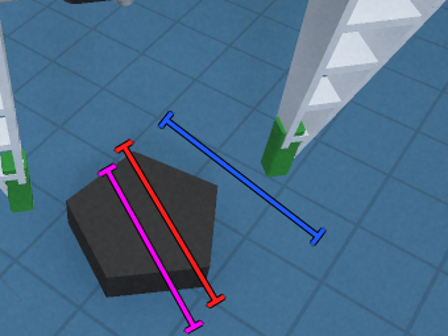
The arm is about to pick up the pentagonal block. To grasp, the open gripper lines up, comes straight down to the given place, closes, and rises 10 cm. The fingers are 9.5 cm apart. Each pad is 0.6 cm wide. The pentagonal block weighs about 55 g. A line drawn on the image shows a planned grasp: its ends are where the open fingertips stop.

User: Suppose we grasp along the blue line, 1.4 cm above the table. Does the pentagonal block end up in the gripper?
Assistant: No.
